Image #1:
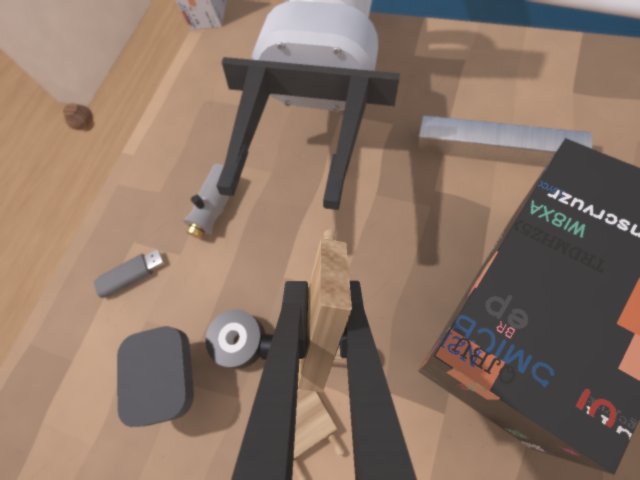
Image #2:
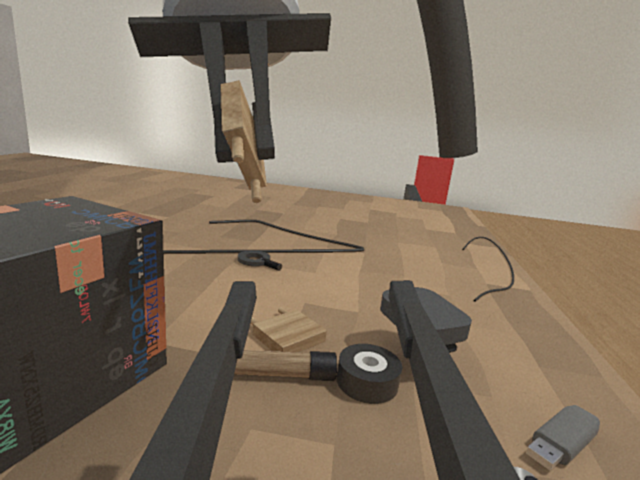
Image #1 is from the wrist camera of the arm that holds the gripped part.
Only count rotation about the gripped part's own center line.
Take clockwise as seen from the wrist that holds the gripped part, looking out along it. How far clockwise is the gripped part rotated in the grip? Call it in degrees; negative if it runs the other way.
+13

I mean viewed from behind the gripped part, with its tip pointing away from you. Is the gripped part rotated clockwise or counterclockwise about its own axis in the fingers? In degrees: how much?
clockwise, 13°

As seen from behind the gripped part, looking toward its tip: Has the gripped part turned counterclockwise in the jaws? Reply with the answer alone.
no

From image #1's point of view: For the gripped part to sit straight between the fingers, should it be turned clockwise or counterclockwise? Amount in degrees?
counterclockwise, 13°
